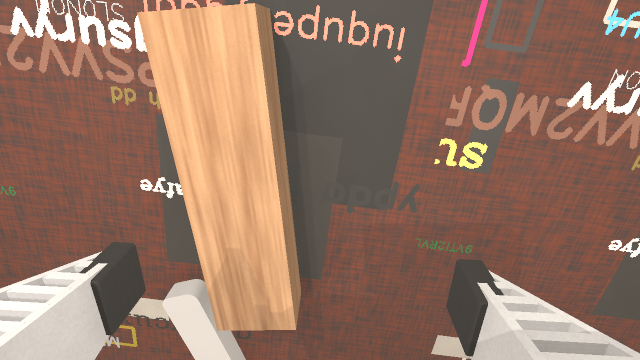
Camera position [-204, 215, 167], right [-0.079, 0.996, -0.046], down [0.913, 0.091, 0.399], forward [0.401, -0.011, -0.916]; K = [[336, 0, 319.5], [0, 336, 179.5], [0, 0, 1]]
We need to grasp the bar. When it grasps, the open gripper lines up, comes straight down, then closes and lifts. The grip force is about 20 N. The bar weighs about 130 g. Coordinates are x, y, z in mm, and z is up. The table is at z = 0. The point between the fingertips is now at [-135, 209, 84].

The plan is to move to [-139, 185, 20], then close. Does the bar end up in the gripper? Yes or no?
Yes

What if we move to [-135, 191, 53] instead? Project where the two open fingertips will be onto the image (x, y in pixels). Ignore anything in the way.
[140, 213] and [380, 224]

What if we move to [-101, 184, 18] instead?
[171, 236] and [349, 244]
